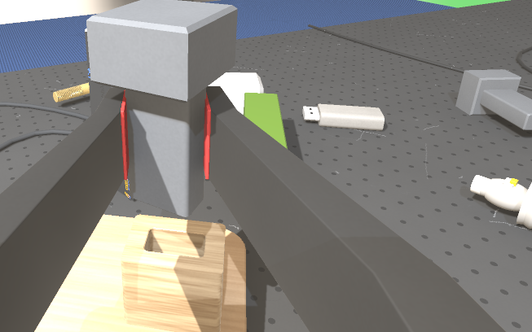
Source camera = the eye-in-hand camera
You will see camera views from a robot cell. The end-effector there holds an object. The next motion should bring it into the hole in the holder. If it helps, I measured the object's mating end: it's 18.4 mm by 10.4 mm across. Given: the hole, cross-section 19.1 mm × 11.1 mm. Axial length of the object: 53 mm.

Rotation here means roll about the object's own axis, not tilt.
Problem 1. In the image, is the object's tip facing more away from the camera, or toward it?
away

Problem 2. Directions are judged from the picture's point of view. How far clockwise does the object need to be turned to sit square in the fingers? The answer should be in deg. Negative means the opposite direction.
-31

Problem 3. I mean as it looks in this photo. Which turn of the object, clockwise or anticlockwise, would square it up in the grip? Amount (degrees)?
anticlockwise, 31°
